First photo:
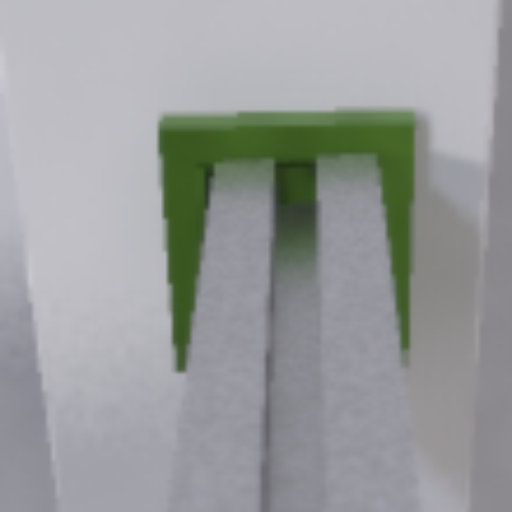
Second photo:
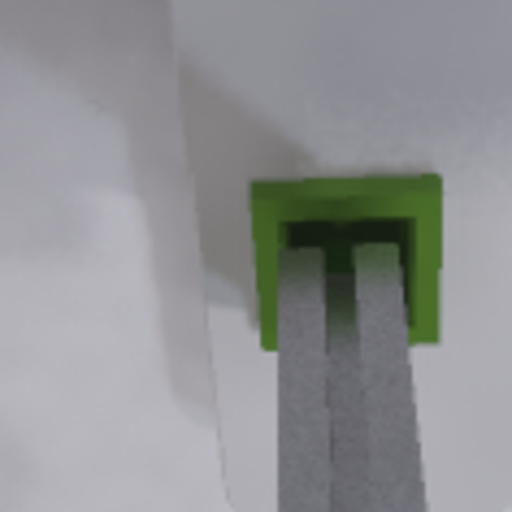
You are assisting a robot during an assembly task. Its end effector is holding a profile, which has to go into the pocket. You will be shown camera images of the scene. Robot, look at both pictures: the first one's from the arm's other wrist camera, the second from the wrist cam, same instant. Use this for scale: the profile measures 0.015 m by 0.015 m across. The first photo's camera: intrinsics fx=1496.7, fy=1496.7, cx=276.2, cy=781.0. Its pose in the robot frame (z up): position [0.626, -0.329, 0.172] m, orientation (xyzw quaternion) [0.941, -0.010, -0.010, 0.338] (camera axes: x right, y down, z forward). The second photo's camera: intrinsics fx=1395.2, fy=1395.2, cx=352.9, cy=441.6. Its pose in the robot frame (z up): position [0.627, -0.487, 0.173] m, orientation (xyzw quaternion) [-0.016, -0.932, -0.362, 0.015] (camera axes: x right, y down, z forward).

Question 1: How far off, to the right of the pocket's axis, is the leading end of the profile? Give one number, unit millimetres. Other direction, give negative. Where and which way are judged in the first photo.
1.0
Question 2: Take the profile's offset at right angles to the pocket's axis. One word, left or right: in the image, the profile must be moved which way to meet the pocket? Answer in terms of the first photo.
left
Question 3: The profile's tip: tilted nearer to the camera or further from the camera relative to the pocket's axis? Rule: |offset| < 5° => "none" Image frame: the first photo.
none
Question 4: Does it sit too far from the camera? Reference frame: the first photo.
No.
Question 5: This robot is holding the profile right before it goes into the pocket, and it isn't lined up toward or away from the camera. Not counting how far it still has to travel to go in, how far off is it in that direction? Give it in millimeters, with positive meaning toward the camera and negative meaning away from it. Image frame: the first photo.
+2.0 mm
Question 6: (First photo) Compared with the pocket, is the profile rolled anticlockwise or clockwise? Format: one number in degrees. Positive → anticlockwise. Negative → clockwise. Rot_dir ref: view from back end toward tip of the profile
2
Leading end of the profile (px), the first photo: [299, 238]
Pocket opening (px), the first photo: [288, 254]
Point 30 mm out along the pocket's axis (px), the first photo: [286, 387]
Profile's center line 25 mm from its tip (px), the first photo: [299, 345]
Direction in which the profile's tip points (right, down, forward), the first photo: [0.01, -0.64, 0.77]
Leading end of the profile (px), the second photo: [341, 294]
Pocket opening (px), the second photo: [348, 275]
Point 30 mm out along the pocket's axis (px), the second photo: [358, 431]
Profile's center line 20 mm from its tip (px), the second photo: [346, 395]
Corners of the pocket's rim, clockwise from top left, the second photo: [284, 226], [410, 221], [409, 322], [290, 326]
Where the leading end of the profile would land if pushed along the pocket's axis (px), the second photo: [340, 288]
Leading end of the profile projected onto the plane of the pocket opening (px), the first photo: [299, 233]
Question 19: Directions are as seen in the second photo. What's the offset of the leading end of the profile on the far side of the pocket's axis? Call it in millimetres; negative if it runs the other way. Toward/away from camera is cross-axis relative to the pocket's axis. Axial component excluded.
1.9
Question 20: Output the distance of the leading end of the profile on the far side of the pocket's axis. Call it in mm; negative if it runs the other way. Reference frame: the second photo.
1.9
